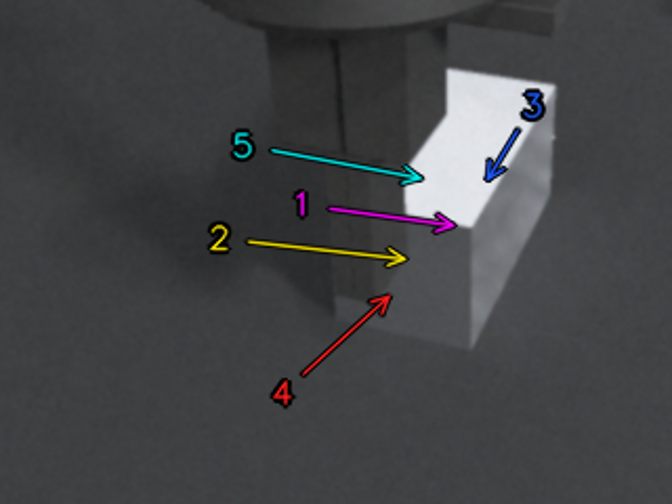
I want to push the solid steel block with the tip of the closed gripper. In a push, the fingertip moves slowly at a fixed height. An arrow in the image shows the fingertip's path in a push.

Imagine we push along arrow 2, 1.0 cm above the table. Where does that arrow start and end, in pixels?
From (248, 241) to (404, 259)

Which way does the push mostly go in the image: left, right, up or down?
right

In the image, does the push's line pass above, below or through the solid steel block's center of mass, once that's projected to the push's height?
Below it

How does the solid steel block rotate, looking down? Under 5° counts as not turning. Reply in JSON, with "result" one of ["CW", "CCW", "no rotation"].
{"result": "CCW"}
